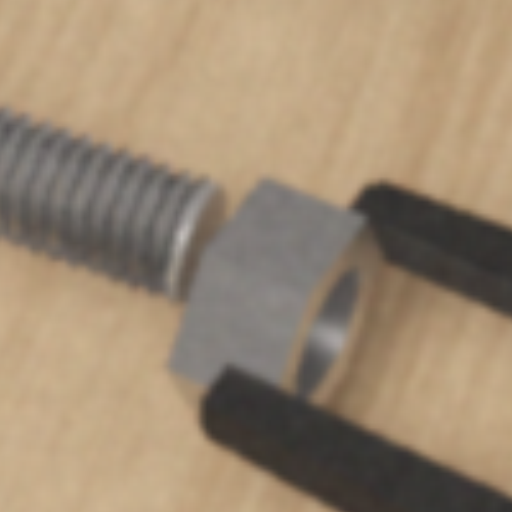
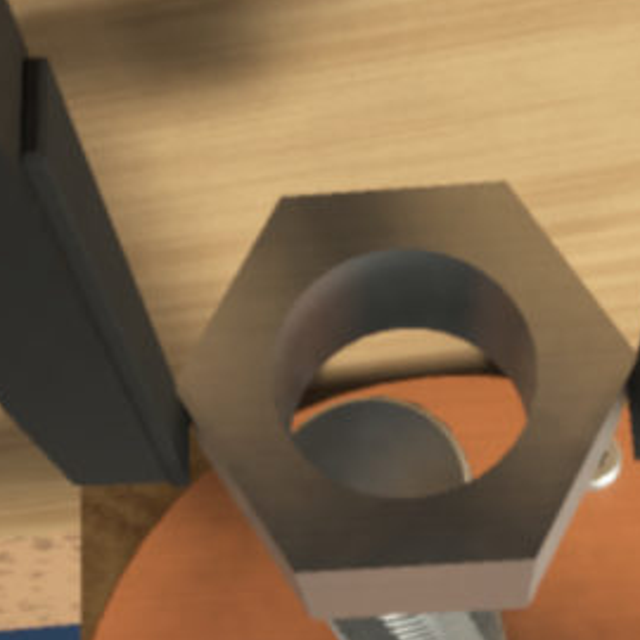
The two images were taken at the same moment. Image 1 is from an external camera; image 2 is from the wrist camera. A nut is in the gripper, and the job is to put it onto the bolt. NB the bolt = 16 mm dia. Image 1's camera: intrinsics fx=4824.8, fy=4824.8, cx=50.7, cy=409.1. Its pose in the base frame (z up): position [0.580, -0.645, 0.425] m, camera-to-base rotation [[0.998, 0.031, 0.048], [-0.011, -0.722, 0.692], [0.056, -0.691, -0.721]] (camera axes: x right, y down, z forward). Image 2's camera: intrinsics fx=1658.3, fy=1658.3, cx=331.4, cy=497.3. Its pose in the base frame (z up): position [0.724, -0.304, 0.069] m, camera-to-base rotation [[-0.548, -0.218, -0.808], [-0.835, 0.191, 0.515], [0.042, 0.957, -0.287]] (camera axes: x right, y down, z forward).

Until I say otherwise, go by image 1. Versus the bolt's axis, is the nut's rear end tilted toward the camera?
Yes
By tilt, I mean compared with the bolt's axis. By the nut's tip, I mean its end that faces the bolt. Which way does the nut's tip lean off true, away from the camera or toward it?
Away
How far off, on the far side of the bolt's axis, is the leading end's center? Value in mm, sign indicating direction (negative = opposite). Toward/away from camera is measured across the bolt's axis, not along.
-0.8
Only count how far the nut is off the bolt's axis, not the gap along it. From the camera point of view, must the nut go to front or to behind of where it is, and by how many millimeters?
To behind, 0.8 mm
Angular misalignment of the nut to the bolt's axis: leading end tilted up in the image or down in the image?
Up
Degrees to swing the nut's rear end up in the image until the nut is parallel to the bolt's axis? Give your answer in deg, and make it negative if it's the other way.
3
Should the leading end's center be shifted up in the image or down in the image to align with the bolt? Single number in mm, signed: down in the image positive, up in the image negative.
-4.3
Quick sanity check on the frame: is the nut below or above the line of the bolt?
Below
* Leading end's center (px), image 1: (222, 291)
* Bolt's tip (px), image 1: (202, 244)
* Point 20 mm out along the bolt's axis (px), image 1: (360, 301)
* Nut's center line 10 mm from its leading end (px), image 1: (299, 323)
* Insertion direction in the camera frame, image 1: [-0.91, -0.34, 0.25]
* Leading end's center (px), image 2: (409, 439)
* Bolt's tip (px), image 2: (367, 492)
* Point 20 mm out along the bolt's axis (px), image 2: (329, 402)
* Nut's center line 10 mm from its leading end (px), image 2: (405, 390)
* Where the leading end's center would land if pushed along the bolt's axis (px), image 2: (414, 457)
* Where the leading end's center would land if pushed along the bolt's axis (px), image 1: (188, 278)
